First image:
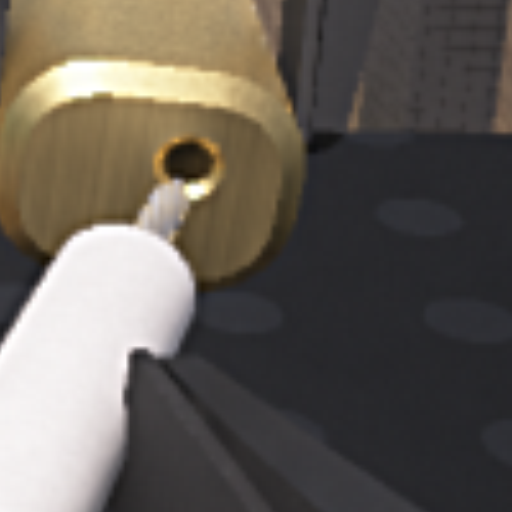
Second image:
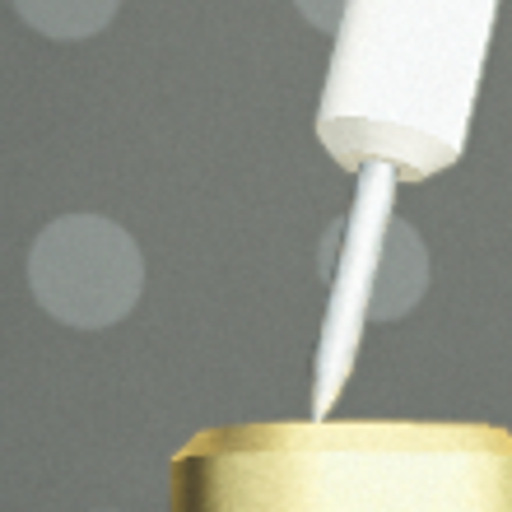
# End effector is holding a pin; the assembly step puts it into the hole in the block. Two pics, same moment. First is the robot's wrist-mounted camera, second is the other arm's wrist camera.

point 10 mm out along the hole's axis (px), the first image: (200, 216)
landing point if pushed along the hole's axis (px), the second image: (316, 430)
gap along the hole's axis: 0.0005 m

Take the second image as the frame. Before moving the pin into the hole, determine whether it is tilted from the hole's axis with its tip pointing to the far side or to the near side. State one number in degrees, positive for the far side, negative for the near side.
-5.5

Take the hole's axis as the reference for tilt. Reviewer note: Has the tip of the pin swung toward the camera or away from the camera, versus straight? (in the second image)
The tip has swung 5.5° toward the camera.
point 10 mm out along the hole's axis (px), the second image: (311, 292)
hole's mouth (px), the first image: (188, 166)

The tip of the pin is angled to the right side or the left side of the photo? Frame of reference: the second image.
It is angled to the left side.
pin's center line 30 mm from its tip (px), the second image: (410, 42)

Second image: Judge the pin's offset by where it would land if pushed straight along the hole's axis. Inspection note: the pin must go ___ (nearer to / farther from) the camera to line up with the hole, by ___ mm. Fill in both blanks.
Nearer to, 1.2 mm
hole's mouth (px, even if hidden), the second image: (315, 429)
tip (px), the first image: (182, 180)
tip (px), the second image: (316, 423)
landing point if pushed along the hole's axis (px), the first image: (181, 178)

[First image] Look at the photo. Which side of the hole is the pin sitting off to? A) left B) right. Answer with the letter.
A

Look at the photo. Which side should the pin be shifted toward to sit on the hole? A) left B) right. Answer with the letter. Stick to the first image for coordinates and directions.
B
